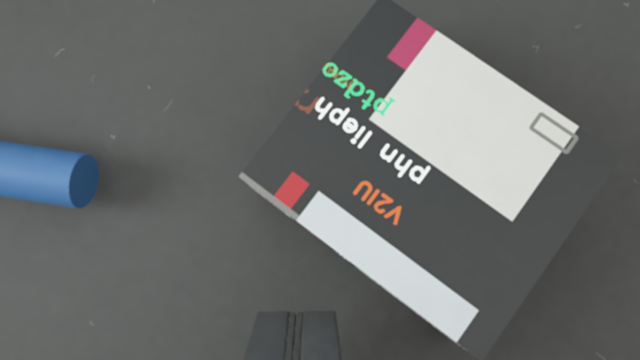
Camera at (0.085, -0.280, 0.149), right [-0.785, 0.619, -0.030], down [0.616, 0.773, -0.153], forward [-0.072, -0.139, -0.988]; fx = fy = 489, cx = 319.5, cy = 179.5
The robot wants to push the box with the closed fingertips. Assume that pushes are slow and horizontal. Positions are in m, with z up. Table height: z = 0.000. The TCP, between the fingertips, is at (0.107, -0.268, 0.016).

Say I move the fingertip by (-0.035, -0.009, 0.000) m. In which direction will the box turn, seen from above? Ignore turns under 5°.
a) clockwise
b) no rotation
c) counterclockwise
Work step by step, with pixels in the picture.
The push goes from (298, 340) to (378, 229).
In the picture, it goes mostly up.
The center of mass is at (419, 175).
The push's line passes through the center of mass.
Pushing up, through the center of mass, slides it with almost no turn.
Answer: b
